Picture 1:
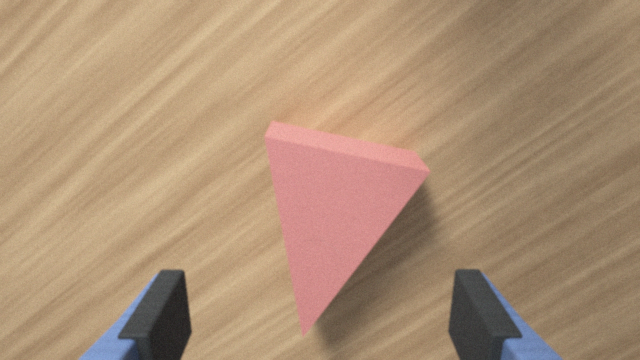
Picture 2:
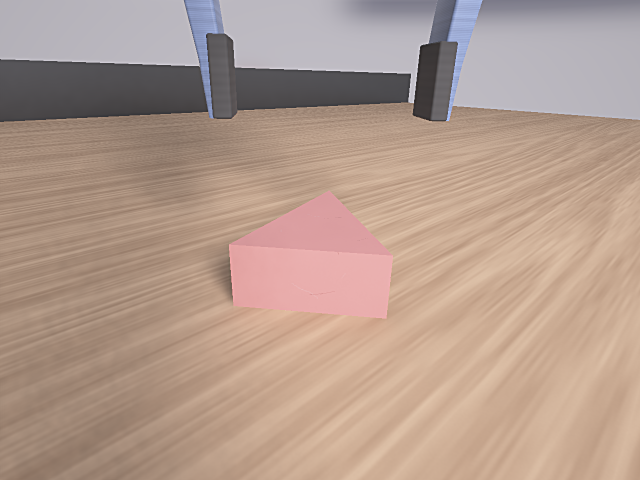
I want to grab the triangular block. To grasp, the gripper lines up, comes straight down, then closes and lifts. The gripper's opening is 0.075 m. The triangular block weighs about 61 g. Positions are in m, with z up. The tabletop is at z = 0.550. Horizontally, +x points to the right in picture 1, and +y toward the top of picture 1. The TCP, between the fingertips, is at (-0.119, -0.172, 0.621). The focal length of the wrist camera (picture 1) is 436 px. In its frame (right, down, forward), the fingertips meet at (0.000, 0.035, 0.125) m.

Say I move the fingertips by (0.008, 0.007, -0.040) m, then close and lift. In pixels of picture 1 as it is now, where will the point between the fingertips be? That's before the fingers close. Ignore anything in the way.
(342, 222)

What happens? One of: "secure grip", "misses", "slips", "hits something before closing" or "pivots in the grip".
misses
